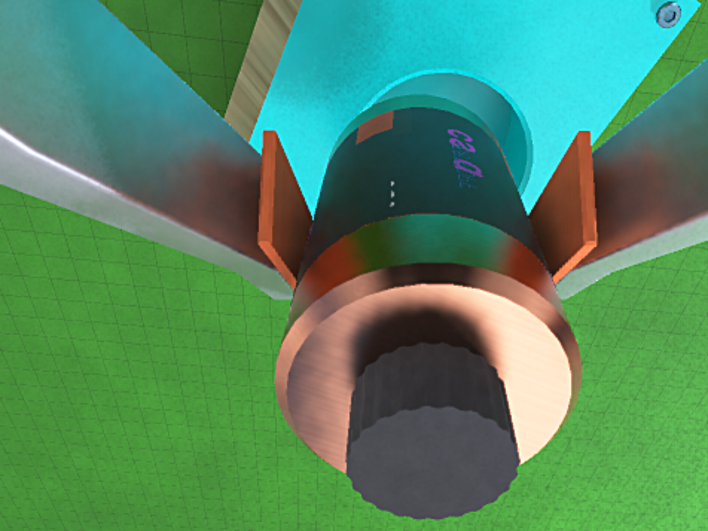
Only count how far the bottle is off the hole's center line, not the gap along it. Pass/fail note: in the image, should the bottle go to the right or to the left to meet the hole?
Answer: To the right

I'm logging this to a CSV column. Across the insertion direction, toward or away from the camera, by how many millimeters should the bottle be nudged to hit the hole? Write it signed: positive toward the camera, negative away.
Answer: -4.6

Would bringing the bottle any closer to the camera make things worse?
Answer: Yes

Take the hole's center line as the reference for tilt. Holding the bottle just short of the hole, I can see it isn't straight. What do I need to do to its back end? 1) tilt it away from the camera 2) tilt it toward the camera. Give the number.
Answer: 1

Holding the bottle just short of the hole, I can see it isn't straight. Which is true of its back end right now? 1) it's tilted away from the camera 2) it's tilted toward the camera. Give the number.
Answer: 2

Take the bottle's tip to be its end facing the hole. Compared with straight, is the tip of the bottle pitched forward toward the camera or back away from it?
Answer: The tip is pitched back away from the camera.
